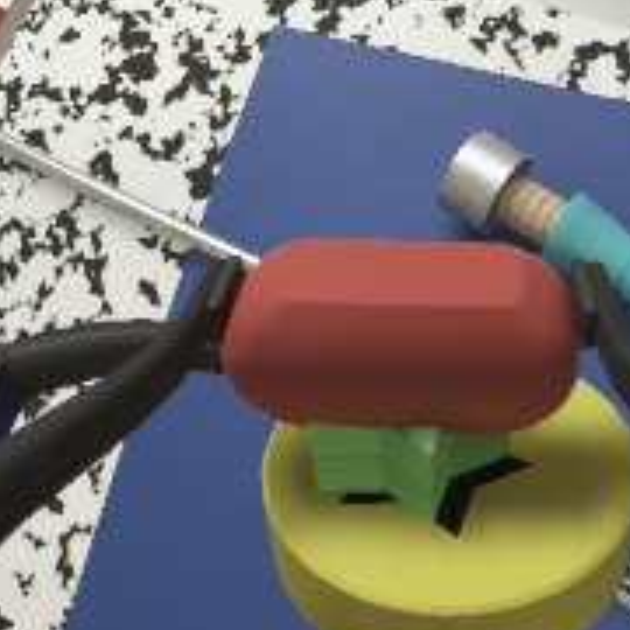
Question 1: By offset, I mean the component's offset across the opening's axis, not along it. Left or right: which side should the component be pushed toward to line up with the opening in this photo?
right

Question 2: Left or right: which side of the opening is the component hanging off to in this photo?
left
